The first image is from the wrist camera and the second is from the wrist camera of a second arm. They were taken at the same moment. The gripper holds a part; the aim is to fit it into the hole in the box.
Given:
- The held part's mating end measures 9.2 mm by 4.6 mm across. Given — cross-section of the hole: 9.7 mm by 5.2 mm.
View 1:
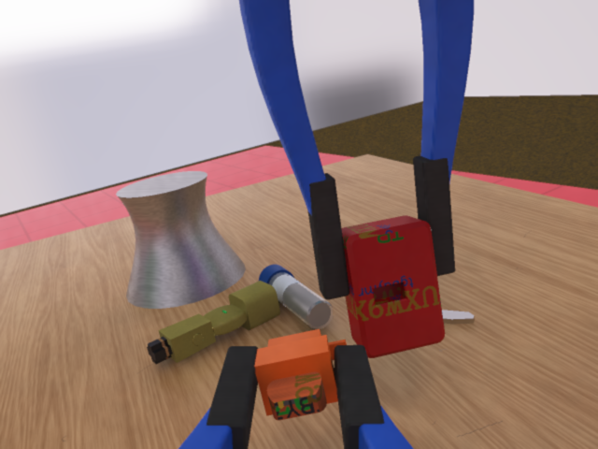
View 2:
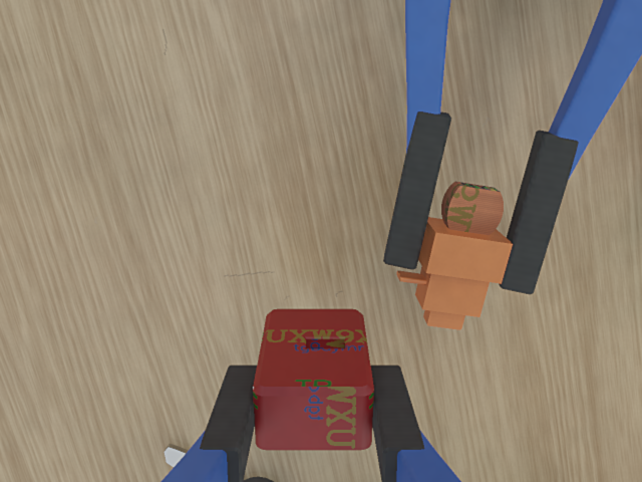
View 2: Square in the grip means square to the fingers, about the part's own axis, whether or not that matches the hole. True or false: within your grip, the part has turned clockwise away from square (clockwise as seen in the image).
False

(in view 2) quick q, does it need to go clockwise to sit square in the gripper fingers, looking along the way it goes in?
yes

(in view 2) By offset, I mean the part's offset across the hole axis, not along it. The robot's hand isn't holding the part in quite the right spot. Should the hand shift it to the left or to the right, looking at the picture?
It should shift it to the left.

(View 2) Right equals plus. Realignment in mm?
-29.3 mm

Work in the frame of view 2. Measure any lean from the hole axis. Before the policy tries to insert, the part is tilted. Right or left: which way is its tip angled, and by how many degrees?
Left, 9 degrees

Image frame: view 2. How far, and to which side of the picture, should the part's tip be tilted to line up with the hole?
9° to the right

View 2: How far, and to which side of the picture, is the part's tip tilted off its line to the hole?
9° to the left

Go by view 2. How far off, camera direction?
11.4 mm too far from the camera.

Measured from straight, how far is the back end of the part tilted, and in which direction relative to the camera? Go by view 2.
4°, away from the camera

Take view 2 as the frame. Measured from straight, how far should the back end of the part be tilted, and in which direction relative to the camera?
4°, toward the camera
